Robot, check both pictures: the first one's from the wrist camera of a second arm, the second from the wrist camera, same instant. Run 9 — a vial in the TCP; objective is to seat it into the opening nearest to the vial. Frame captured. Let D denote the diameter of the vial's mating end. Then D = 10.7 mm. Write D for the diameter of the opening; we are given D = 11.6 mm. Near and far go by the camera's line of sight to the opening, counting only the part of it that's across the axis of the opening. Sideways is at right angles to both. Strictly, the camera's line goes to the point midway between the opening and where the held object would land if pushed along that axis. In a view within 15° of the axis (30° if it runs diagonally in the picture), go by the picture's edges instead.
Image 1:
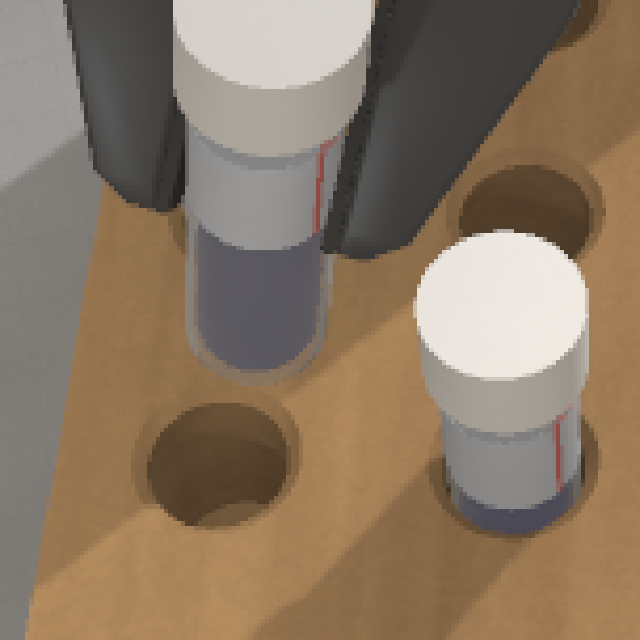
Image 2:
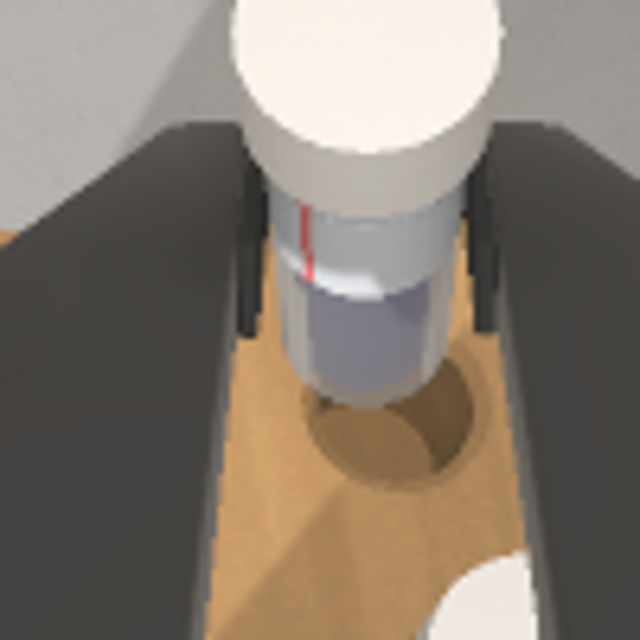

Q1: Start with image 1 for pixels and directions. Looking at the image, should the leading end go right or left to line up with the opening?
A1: Left

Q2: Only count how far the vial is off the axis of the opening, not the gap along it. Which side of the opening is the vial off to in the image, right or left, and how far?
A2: Right, 5 mm

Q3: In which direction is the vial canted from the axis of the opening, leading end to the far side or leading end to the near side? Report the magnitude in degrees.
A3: 4 deg to the far side

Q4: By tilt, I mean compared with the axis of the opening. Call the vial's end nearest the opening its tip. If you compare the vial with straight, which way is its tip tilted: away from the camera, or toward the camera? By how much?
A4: Away from the camera, 4 degrees

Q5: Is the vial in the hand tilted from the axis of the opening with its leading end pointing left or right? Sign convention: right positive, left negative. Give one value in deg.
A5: -7

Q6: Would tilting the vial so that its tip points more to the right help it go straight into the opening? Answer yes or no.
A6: yes
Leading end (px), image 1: x=256, y=328
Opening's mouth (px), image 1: x=216, y=456
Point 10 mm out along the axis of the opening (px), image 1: x=201, y=391
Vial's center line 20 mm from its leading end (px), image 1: x=263, y=183
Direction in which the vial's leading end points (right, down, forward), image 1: [-0.10, 0.63, 0.77]
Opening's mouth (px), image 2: x=397, y=402
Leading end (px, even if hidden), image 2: x=365, y=333
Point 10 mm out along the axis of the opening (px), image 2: x=420, y=357
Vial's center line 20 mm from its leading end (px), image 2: x=365, y=208
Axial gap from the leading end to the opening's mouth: 18 mm
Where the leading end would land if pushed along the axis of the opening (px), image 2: x=328, y=418
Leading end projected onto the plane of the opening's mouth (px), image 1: x=281, y=451
